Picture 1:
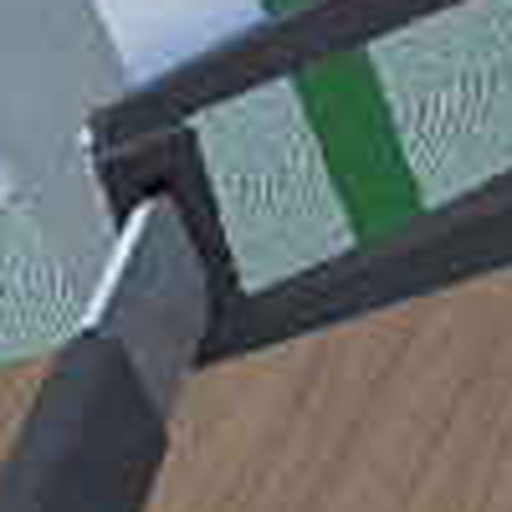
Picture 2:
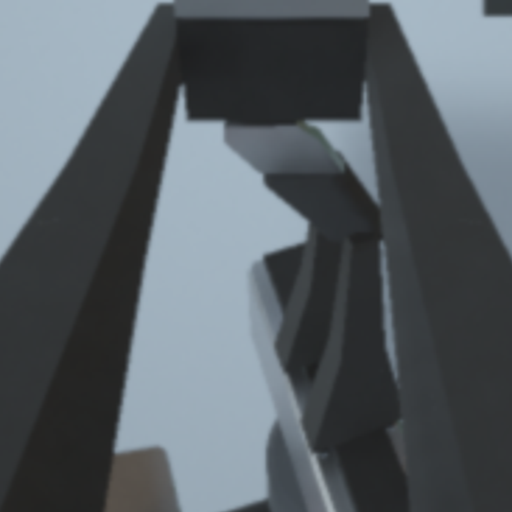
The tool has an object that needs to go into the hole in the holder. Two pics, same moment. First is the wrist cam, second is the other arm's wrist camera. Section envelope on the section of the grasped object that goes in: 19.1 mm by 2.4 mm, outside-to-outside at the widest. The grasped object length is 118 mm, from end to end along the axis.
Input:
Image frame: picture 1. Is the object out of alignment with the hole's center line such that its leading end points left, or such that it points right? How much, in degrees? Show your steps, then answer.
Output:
Leading end at (184, 237)
50 mm back along its center line: (90, 456)
If it were straight, that would be at (249, 316)
The difference has a component of 144.8 px left
At about 8.71 px/mm, that's 144.8 / 8.71 = 16.6 mm
Its rear end leans asin(16.6 / 50) = 19° that way, so its leading end points right
=> 19° right
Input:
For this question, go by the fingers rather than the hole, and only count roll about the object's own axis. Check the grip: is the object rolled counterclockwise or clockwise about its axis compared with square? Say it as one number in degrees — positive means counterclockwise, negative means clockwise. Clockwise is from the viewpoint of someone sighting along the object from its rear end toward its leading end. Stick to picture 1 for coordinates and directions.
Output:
+28
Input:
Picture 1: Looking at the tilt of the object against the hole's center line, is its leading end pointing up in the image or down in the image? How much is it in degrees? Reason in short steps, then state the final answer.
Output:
Leading end at (184, 237)
50 mm back along its center line: (90, 456)
If it were straight, that would be at (249, 316)
The difference has a component of 153.5 px down in the image
At about 8.59 px/mm, that's 153.5 / 8.59 = 17.9 mm
Its rear end leans asin(17.9 / 50) = 21° that way, so its leading end points up in the image
=> 21° up
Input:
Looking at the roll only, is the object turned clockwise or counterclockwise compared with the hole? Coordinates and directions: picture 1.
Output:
Counterclockwise
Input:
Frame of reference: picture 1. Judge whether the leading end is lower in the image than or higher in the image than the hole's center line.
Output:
Higher
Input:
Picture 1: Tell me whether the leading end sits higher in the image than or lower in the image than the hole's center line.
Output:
Higher
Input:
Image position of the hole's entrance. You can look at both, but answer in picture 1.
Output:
(179, 250)
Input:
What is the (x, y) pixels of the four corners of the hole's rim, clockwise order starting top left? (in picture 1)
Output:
(138, 182), (173, 169), (219, 314), (185, 327)
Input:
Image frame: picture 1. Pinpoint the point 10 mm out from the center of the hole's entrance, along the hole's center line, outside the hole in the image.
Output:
(189, 263)
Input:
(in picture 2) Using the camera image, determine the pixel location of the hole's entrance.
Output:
(275, 94)
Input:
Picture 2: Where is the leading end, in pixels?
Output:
(260, 123)
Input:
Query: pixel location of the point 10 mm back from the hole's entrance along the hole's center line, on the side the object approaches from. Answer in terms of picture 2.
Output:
(275, 131)
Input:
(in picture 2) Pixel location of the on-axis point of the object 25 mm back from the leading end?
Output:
(290, 155)
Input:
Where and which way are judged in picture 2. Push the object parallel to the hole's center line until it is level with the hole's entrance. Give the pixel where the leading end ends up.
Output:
(259, 96)
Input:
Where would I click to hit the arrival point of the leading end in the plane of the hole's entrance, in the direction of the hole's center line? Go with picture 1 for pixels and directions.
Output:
(177, 229)
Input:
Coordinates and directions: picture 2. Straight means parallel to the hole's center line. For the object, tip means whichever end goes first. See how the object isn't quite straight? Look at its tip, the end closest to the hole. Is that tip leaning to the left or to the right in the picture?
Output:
Left
